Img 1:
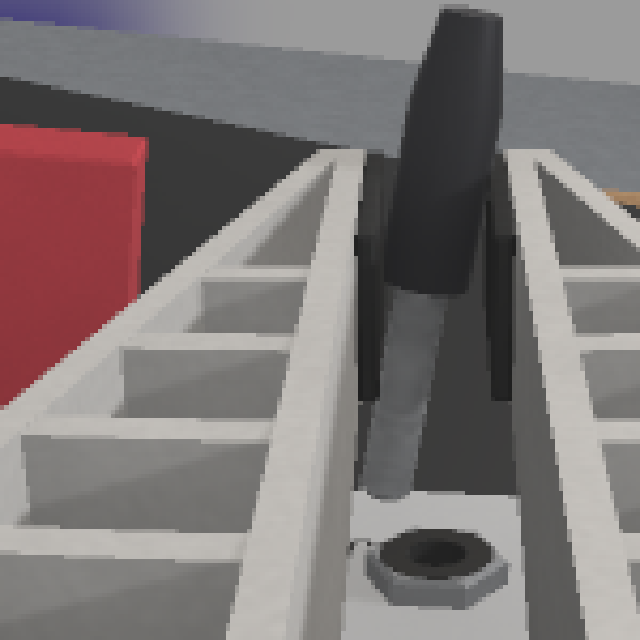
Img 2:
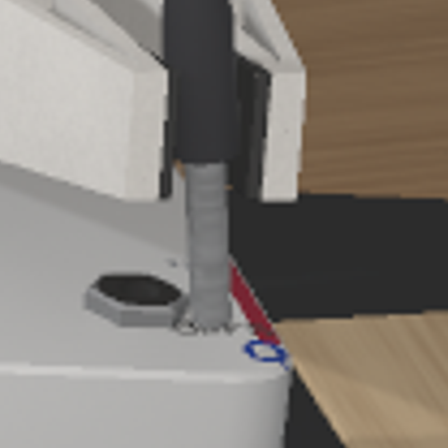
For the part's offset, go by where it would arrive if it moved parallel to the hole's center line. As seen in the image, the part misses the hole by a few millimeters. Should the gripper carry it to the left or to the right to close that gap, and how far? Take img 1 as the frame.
To the right, 4.0 mm

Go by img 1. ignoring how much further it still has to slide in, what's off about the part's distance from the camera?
it's too far

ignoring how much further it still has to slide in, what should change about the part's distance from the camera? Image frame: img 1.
make it closer

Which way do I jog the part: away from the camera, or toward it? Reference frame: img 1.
toward

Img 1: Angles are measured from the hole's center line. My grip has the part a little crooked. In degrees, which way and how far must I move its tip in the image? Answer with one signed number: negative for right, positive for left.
-10°
